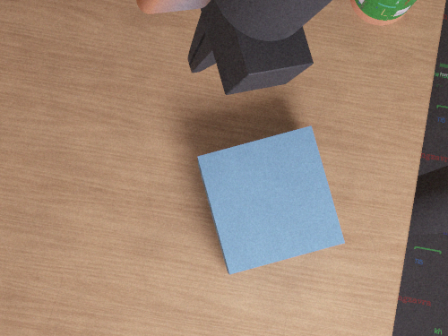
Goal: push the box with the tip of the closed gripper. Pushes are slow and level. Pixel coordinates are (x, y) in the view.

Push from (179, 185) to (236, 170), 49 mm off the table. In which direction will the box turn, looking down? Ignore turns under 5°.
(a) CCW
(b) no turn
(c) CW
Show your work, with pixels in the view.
In the view, it goes mostly right.
The center of mass is at (267, 201).
The push's line passes above the center of mass.
Pushing right, above the center of mass, turns it clockwise.
Answer: c
